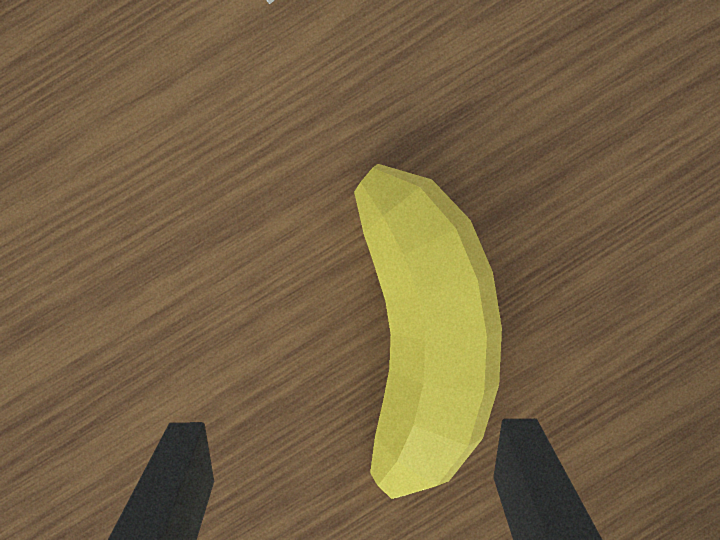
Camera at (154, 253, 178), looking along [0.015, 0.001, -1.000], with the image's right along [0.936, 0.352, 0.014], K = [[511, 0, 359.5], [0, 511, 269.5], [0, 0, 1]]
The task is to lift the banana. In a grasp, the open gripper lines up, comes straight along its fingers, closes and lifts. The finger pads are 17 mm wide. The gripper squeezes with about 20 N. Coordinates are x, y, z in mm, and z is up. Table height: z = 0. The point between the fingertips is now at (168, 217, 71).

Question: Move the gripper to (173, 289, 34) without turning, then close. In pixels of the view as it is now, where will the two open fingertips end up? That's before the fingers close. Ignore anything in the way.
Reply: (354, 173) and (567, 172)

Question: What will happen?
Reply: The fingers miss it, and close on air.
